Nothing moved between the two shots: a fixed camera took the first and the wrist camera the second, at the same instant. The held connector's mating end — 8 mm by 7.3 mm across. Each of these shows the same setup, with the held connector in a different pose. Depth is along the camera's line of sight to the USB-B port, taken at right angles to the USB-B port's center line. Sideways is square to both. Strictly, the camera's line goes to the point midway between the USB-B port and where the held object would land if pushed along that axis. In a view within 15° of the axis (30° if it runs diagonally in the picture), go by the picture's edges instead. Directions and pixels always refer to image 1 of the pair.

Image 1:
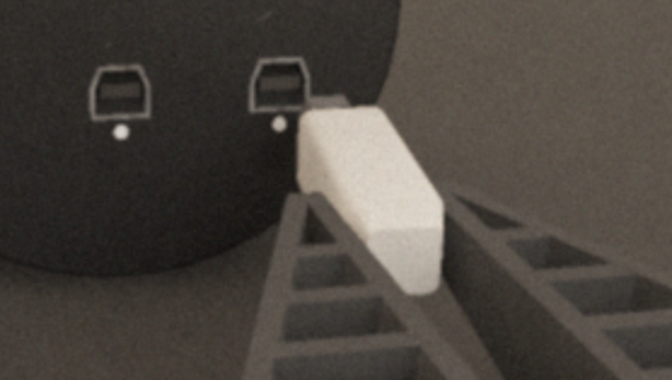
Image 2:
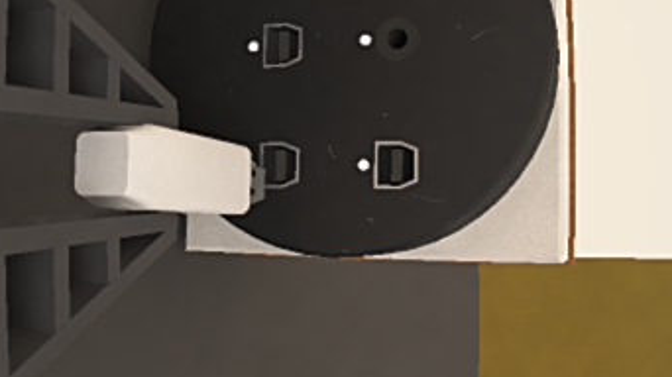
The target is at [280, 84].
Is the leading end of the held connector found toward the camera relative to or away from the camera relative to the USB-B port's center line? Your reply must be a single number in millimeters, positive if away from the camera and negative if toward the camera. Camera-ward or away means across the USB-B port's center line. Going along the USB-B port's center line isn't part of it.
3
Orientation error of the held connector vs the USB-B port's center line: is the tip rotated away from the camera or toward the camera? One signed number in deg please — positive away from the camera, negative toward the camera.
0
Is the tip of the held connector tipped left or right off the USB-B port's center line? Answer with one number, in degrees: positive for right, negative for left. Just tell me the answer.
0
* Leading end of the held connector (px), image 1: [324, 118]

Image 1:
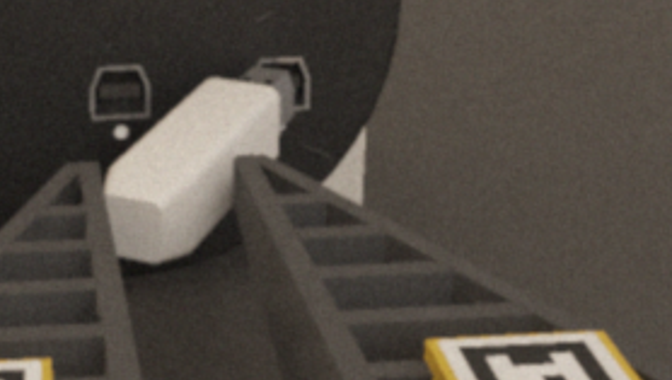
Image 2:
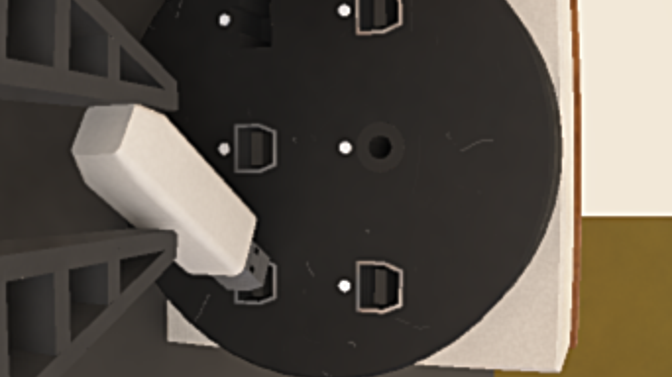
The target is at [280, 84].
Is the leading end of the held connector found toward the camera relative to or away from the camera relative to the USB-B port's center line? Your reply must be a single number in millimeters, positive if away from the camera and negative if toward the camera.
-1
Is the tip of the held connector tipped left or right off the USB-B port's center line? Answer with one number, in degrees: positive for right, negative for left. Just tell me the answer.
29
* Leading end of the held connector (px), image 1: [270, 89]

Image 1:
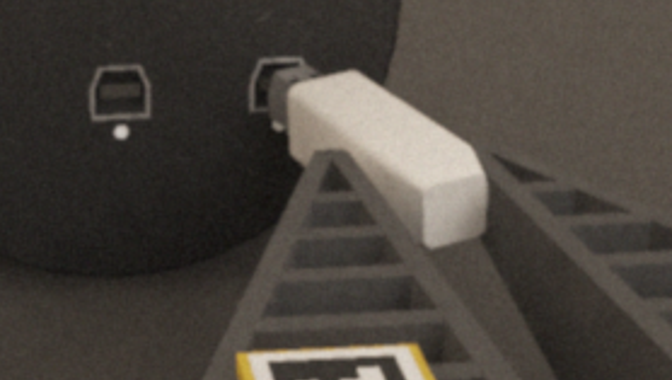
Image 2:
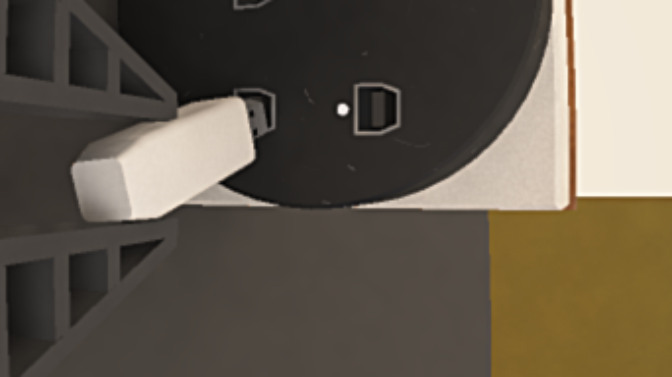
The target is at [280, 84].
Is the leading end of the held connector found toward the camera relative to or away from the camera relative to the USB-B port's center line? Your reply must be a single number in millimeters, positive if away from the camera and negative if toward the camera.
1
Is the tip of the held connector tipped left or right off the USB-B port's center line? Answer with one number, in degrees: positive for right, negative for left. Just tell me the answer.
-13
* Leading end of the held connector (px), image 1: [291, 89]

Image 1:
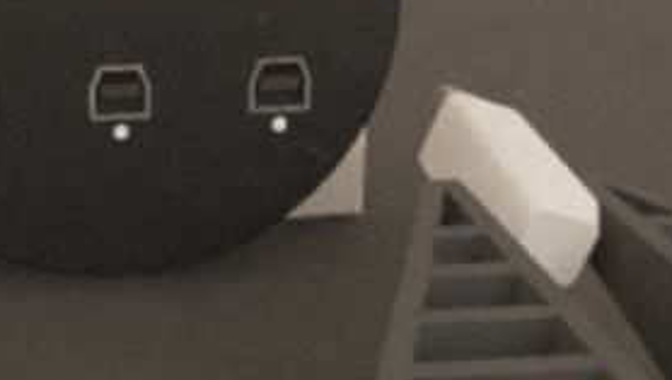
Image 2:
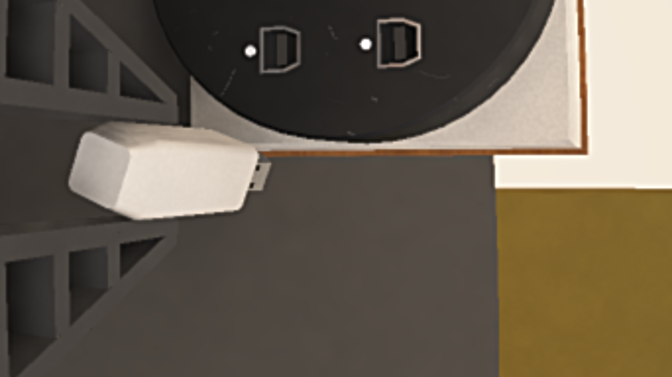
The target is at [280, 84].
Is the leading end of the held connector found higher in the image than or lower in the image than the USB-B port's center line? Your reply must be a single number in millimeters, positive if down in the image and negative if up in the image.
1
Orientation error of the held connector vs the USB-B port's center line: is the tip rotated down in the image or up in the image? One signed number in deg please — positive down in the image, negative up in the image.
0
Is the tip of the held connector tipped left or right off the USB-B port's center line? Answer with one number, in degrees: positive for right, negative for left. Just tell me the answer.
0
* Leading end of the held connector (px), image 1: [446, 110]

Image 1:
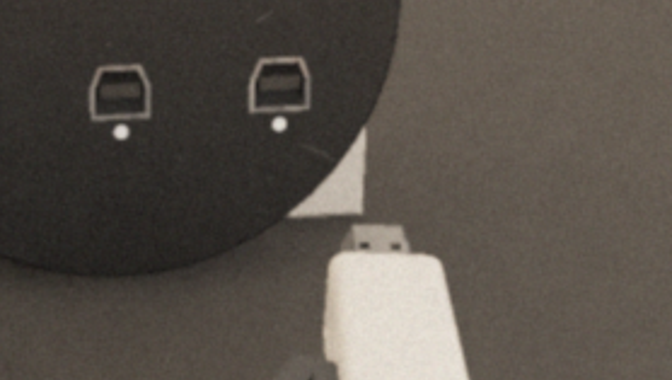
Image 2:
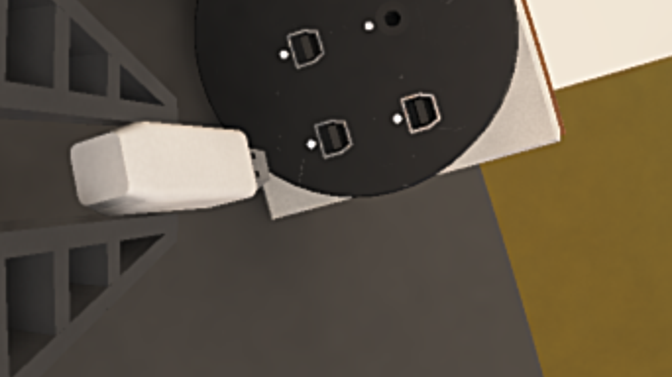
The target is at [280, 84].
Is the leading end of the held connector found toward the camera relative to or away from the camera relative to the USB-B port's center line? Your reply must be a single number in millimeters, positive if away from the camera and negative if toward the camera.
-2
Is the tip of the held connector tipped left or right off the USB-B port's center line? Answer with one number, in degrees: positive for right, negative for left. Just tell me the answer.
8
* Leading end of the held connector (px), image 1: [374, 251]
